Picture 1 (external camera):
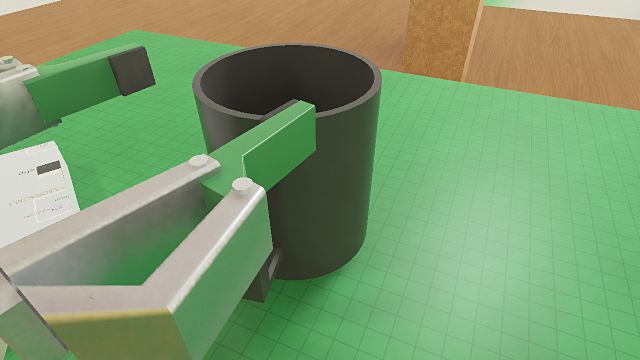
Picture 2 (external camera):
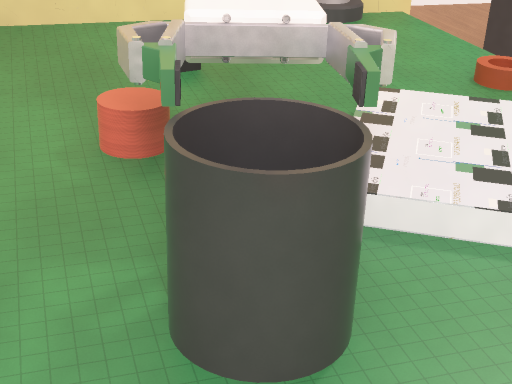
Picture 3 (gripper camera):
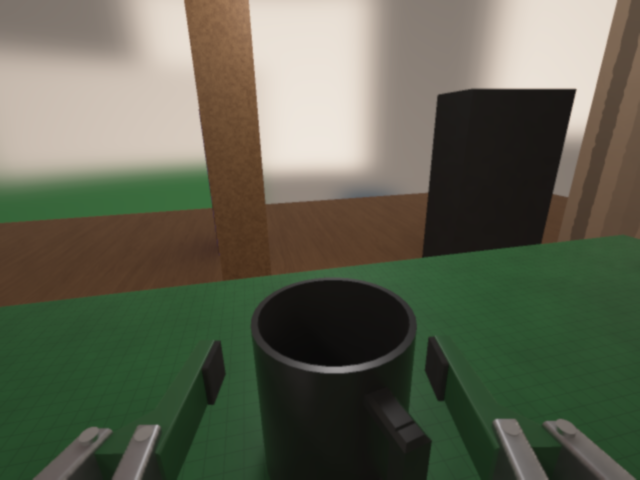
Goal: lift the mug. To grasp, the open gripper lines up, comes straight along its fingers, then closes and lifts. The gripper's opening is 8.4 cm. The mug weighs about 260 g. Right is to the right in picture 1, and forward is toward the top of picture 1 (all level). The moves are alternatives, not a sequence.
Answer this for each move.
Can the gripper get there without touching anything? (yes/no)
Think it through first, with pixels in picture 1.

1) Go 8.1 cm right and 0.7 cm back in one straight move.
Path of the gripper's tip: (213, 90) to (421, 96)
Height above the table: 10.3 cm to 10.3 cm
After 1.9 cm, a finger hits the mug at (194, 78).
Answer: no

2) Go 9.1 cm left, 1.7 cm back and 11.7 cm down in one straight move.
Path of the gripper's tip: (213, 90) to (82, 299)
Height above the table: 10.3 cm to -1.4 cm
After 1.3 cm, a finger hits the mug at (245, 190).
Answer: no

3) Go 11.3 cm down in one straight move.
Path of the gripper's tip: (213, 90) to (248, 270)
Height above the table: 10.3 cm to -1.0 cm
After 6.9 cm, a finger hits the book at (45, 285).
Answer: no
